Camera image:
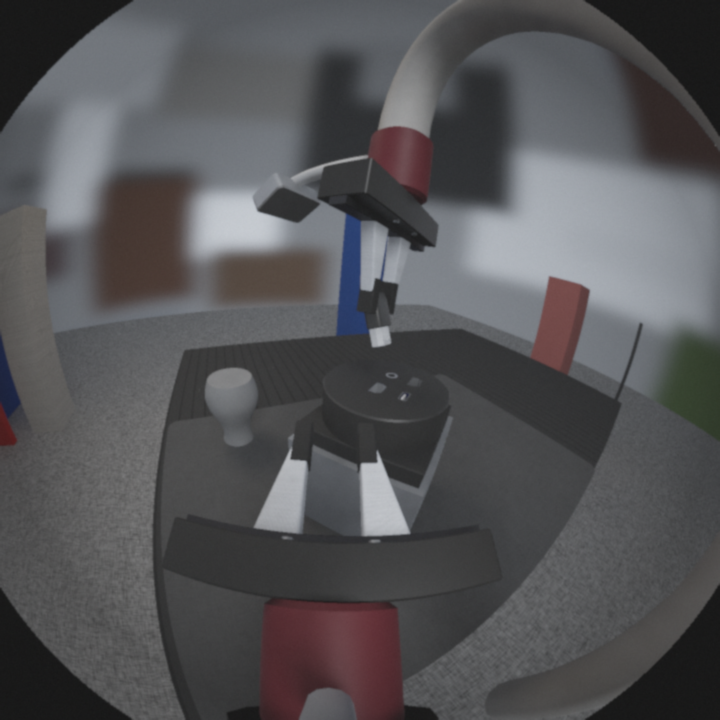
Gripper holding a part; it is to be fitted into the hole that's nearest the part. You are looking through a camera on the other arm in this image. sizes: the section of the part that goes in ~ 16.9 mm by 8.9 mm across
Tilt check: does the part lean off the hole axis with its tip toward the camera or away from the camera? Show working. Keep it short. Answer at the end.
If it were straight, the part would be seen about 72° from end-on
It's seen about 86° from end-on
Its upper end leans 86 - 72 = 14° away from the camera, so its tip points toward the camera
Answer: Toward

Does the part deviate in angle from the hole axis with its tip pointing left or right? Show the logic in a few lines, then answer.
Tip at (382, 345)
20 mm back along its center line: (378, 320)
If it were straight, that would be at (385, 320)
The difference has a component of 7.6 px left
At about 1.28 px/mm, that's 7.6 / 1.28 = 5.9 mm
Its upper end leans asin(5.9 / 20) = 17° that way, so its tip points right
Answer: Right

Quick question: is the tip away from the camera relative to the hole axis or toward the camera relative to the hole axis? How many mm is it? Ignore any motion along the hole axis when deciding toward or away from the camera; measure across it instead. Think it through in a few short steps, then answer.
Tip at (382, 345), hole at (378, 388)
Gap along the axis ≈ 38.5 mm
Pushed straight in, it lands at (377, 387)
Its miss has a component of 0.2 px away from the camera
Scale that way ≈ 0.54 px/mm
Offset = 0.2 / 0.54 = 0.4 mm
Answer: Away, 0.4 mm
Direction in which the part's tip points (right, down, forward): [0.18, 0.98, 0.11]
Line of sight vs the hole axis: 63°
